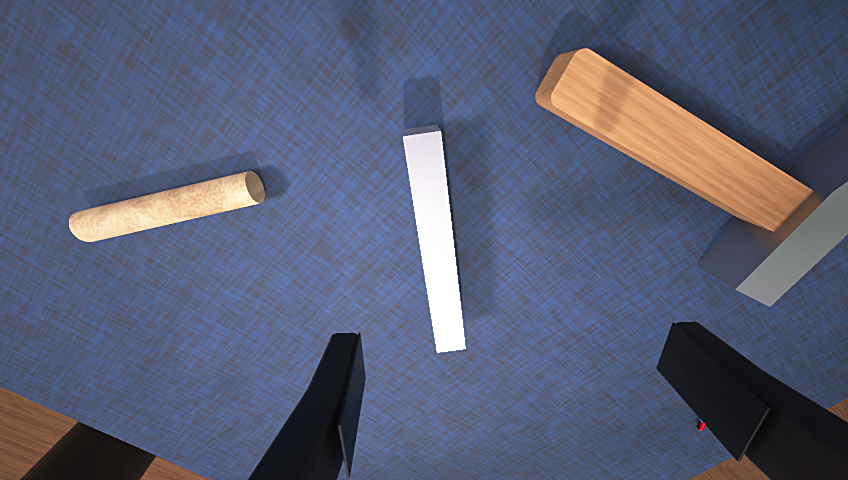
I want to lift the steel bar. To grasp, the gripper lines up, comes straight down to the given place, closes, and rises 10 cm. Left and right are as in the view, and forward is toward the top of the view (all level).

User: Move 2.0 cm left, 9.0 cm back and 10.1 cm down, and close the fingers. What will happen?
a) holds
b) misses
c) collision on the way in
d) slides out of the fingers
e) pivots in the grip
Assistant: b

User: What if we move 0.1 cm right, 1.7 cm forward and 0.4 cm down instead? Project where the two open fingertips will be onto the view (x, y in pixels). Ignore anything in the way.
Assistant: (363, 307) and (672, 298)

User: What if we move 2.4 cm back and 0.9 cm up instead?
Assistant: (364, 429) and (661, 417)

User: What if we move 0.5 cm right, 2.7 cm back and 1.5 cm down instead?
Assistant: (384, 380) and (631, 371)

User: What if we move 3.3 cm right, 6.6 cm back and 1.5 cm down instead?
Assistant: (449, 440) and (668, 432)

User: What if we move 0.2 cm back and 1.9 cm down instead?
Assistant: (370, 324) and (629, 316)

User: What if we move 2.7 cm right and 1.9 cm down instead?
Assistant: (438, 319) and (697, 311)
